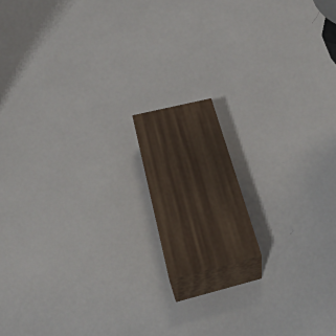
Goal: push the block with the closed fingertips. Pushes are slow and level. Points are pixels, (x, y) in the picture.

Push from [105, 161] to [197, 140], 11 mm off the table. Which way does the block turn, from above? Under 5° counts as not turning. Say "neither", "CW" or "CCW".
CW
